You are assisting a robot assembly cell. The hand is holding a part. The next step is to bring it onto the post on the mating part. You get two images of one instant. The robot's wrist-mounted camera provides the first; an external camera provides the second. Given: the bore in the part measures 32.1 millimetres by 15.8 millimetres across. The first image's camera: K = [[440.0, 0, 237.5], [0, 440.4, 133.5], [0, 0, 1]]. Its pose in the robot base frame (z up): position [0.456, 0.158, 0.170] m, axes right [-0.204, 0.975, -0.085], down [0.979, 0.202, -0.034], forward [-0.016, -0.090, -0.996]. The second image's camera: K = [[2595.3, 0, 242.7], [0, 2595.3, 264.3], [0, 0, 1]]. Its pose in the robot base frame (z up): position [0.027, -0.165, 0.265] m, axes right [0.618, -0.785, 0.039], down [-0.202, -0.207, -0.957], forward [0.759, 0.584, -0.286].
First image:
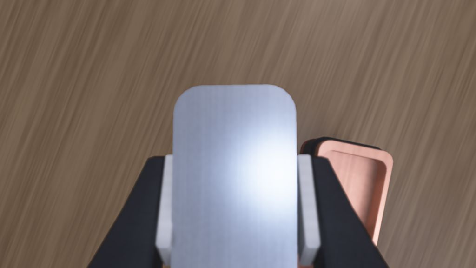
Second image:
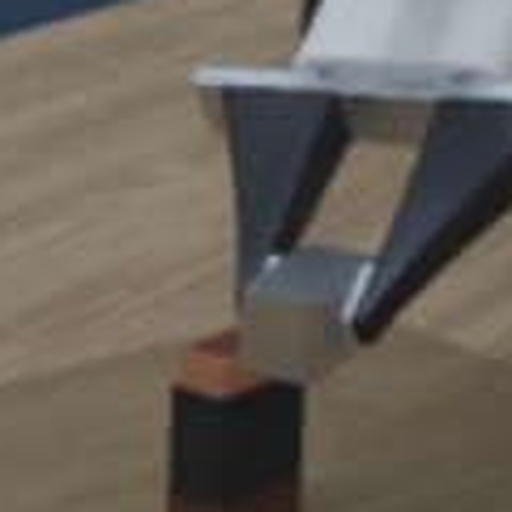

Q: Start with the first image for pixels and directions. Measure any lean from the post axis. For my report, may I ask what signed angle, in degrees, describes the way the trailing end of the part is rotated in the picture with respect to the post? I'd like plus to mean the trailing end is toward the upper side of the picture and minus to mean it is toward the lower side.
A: +3.2°
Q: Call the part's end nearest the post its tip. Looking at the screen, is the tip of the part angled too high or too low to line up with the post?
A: Too low
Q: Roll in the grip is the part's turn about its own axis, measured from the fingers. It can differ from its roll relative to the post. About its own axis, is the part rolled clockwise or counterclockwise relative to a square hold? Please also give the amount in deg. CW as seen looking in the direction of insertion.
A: 0.2 degrees clockwise
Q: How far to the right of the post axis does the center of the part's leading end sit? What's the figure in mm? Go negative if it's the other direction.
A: -19.5
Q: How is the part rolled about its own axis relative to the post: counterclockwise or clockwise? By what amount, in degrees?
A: 11.8 degrees counterclockwise
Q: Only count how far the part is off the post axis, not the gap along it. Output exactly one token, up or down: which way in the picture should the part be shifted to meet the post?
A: down
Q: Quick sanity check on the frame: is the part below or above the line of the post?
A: Above
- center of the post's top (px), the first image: (342, 222)
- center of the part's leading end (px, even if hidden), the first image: (243, 193)
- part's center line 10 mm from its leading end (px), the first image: (238, 196)
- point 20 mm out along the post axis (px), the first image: (362, 244)
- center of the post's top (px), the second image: (241, 340)
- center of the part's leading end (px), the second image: (309, 352)
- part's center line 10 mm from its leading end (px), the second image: (310, 310)
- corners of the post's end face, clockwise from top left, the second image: (172, 348), (257, 318), (308, 332), (223, 363)
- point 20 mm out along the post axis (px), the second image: (244, 255)
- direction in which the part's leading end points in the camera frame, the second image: [-0.02, 0.94, 0.34]
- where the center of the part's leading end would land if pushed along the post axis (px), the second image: (308, 362)
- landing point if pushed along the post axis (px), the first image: (244, 192)
